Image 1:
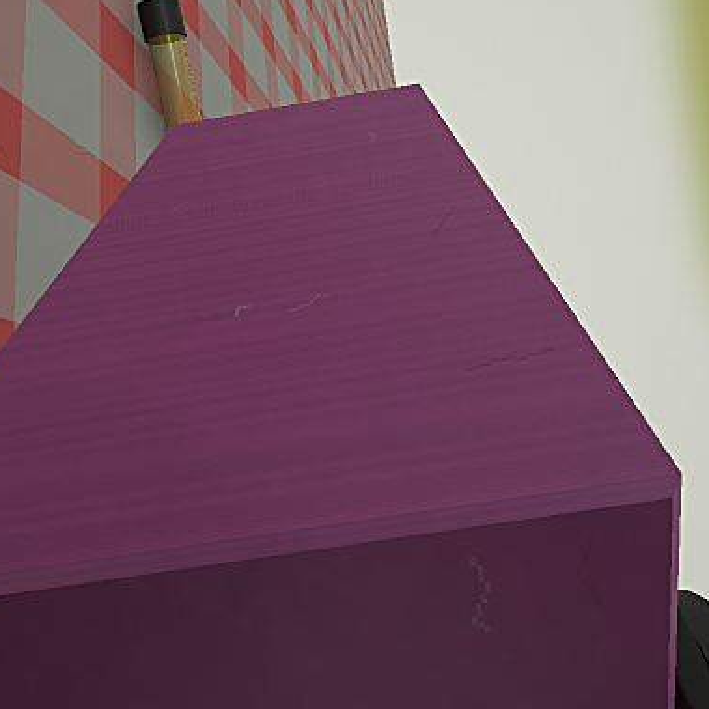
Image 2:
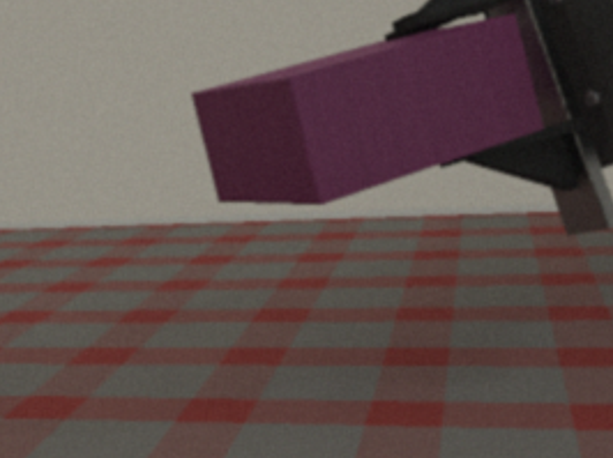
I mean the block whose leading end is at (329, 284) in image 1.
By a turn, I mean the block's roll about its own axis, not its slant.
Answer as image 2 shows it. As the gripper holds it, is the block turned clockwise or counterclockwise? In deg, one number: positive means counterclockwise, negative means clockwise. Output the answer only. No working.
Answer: -9.3
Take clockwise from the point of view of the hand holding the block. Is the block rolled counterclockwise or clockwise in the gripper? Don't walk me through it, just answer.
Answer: Counterclockwise
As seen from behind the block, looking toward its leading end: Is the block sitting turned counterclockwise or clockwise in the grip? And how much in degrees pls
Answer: Counterclockwise, 9.3 degrees
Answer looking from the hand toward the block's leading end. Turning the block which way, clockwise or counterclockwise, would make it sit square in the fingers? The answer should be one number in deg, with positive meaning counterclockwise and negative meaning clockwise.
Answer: -9.3
